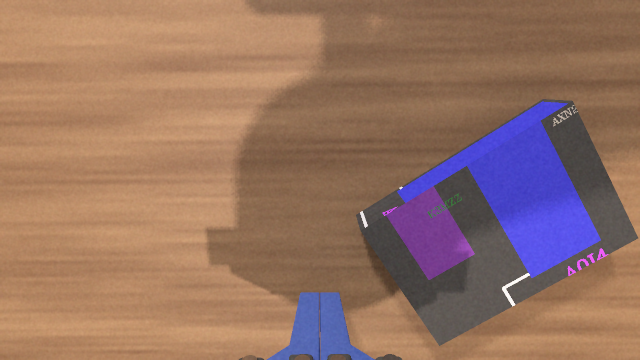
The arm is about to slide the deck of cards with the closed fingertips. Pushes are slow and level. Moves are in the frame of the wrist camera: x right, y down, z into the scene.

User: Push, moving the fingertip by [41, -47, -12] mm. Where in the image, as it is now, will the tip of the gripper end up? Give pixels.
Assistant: [431, 189]

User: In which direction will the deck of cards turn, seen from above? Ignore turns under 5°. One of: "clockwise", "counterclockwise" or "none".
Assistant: clockwise
